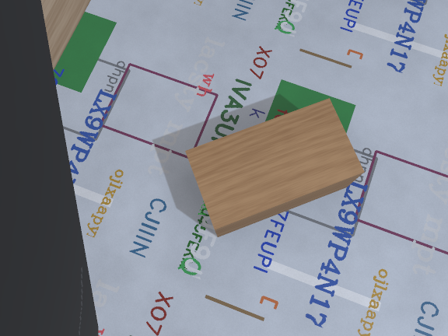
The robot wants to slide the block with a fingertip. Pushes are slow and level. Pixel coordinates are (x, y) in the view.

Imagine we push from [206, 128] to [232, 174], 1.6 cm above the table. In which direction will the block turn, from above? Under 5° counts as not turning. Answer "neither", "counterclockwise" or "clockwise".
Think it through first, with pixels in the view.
In the view, it goes mostly down.
The center of mass is at [271, 170].
The push's line passes left of the center of mass.
Pushing down, left of the center of mass, turns it counterclockwise.
Answer: counterclockwise
